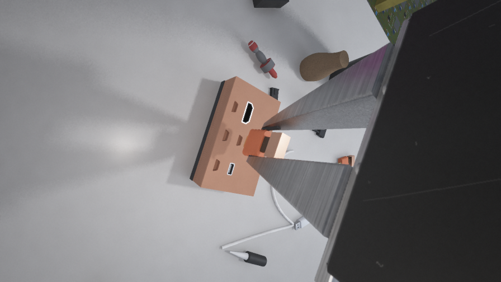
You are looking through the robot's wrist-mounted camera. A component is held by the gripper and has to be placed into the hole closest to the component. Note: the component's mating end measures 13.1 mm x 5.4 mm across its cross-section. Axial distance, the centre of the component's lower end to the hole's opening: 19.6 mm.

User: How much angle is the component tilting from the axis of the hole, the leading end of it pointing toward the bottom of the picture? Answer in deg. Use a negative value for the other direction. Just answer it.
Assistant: 0.0
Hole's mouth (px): [239, 140]
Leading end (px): [246, 141]
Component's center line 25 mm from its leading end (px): [260, 144]
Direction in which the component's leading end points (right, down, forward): [-0.55, -0.08, 0.83]
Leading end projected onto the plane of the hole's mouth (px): [237, 140]
